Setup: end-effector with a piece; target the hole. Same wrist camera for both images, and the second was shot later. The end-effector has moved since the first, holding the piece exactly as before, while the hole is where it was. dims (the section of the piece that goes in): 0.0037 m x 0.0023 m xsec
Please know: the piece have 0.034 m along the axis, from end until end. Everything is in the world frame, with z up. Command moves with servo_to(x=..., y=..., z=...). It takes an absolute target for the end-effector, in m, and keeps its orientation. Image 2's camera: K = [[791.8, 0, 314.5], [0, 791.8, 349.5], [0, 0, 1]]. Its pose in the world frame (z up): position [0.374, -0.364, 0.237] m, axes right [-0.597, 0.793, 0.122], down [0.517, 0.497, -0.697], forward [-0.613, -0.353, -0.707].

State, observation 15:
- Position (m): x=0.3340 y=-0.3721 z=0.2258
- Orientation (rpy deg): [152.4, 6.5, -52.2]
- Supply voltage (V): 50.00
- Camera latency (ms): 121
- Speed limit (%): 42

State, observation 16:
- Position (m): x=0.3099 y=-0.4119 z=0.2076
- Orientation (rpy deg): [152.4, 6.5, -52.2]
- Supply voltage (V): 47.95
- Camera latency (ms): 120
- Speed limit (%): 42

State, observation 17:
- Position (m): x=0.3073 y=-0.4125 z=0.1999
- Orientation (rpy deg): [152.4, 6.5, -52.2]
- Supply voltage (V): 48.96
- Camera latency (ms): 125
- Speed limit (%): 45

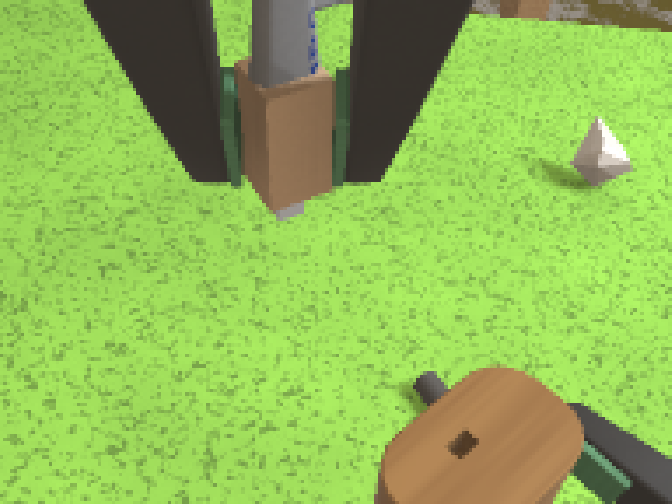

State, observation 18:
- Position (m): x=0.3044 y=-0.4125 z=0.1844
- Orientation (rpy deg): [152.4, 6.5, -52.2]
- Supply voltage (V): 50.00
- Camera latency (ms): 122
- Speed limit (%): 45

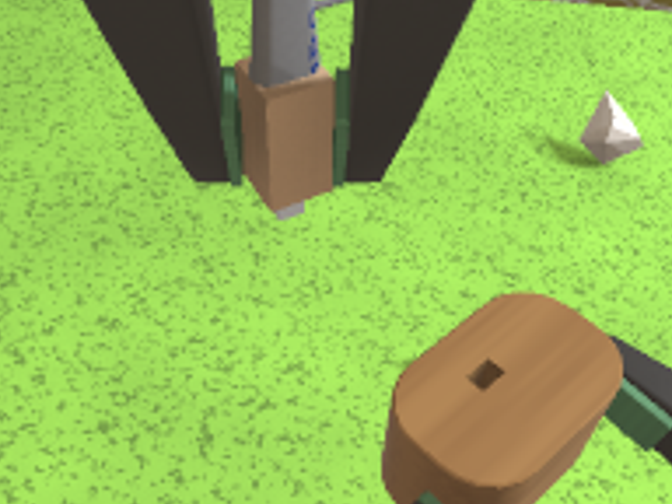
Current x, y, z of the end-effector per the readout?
x=0.3044 y=-0.4125 z=0.1844

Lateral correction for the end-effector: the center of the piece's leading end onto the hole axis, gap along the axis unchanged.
servo_to(x=0.3104, y=-0.3791, z=0.1833)

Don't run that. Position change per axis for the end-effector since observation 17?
x=-0.0029 y=0.0000 z=-0.0155
